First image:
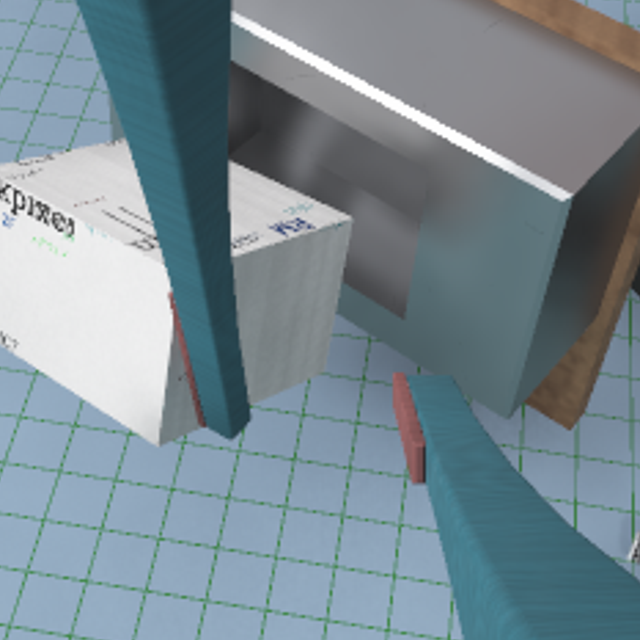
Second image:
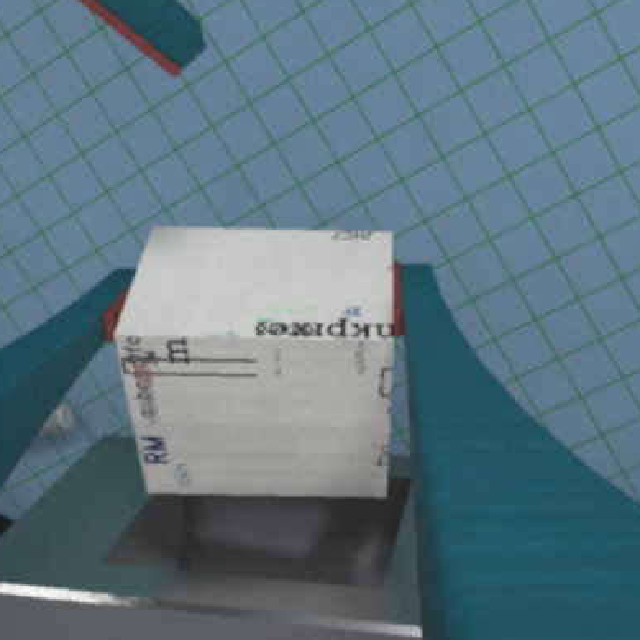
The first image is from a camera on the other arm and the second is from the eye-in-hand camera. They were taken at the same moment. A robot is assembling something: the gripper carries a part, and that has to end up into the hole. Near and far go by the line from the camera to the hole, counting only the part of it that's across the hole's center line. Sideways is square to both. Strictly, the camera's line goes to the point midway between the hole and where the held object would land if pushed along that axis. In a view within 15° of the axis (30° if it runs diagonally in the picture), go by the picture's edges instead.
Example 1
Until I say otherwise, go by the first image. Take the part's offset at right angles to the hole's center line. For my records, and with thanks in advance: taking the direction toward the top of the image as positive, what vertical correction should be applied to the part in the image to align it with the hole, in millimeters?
+3 mm
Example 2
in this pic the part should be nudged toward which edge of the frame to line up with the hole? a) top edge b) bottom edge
a
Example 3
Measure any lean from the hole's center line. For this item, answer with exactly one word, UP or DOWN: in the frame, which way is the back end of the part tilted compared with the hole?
UP
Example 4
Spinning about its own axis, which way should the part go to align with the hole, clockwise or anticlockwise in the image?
It should go clockwise.
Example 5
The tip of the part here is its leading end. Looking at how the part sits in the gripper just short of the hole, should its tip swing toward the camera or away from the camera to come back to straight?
Its tip should swing 15° toward the camera.
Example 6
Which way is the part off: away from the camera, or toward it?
away
